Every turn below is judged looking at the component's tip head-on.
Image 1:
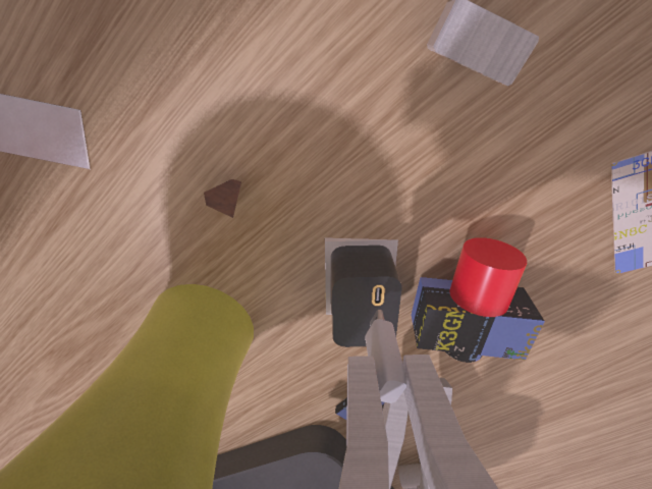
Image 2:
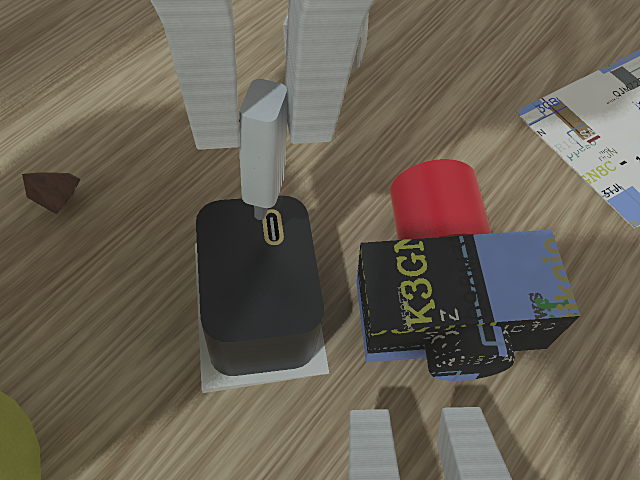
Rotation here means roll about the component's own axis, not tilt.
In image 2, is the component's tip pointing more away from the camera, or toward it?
Away
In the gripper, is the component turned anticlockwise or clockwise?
Anticlockwise
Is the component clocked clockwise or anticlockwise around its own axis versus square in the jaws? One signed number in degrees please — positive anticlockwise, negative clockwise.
21.8
